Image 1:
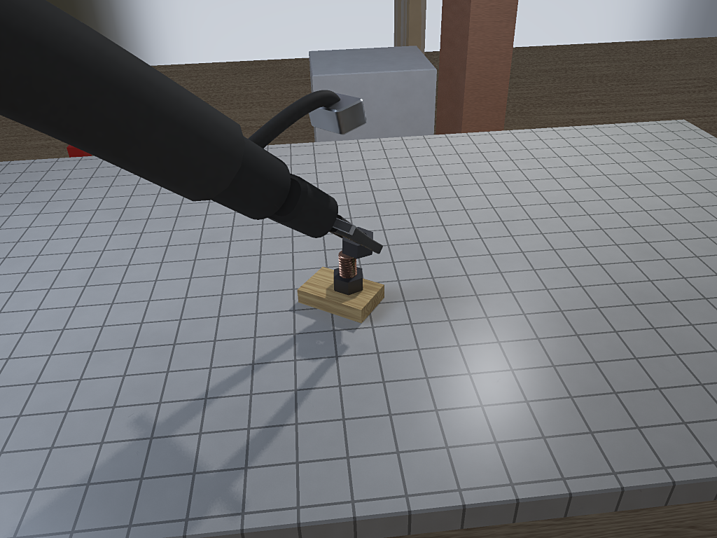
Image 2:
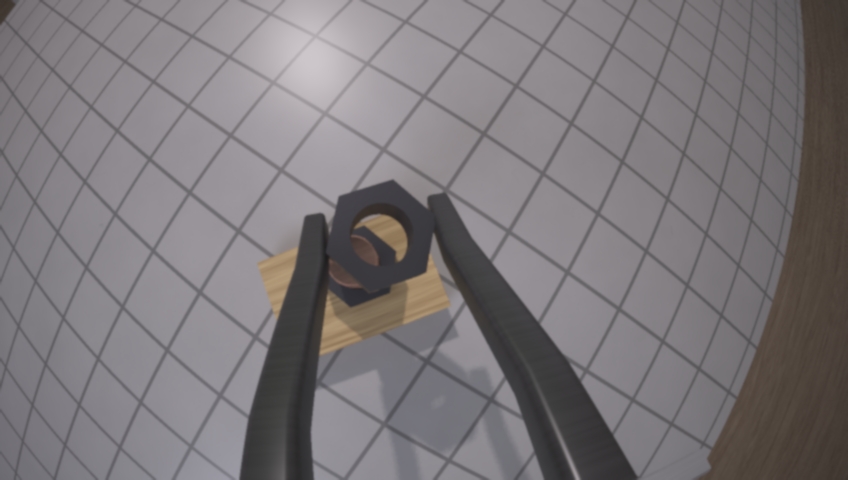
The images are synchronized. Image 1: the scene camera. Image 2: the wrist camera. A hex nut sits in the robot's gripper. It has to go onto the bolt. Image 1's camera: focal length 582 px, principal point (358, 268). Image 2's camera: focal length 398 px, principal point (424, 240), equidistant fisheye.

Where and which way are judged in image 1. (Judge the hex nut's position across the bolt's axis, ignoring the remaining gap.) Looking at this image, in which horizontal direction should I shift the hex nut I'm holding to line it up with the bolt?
To the left.
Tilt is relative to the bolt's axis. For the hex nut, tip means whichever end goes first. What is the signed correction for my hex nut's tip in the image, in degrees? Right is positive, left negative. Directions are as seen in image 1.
4°
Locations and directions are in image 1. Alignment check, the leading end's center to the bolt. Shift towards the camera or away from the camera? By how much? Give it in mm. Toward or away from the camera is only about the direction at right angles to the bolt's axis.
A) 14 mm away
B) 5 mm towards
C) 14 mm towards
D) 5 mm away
D
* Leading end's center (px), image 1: (357, 249)
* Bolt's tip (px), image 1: (347, 253)
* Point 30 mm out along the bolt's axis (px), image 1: (346, 229)
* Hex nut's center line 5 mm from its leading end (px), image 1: (357, 245)
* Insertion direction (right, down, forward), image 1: [0.02, 0.84, 0.55]
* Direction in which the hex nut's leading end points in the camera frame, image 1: [-0.04, 0.81, 0.59]
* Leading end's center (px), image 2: (378, 242)
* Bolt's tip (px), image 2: (351, 260)
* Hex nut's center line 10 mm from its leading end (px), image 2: (380, 237)
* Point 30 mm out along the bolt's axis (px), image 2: (341, 250)
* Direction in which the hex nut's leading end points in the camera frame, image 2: [-0.17, 0.16, 0.97]
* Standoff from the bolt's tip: 8 mm
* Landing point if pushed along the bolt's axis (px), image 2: (379, 245)
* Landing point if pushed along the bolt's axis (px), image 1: (357, 255)
